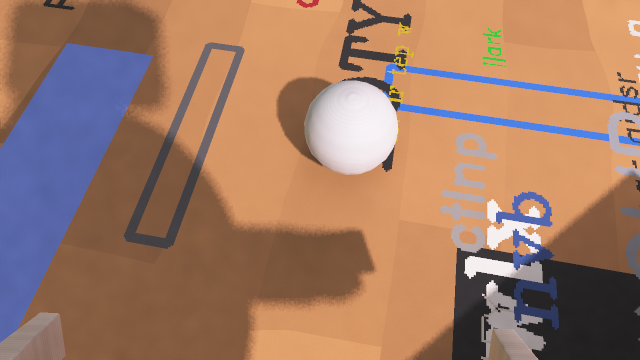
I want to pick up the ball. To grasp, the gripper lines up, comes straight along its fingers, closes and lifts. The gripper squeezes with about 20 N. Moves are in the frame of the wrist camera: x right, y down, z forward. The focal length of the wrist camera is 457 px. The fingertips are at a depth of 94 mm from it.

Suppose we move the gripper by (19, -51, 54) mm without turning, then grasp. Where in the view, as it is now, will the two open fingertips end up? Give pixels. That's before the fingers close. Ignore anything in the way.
(215, 123) and (488, 130)

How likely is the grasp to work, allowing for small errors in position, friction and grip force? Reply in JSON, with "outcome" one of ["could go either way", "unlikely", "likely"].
{"outcome": "likely"}
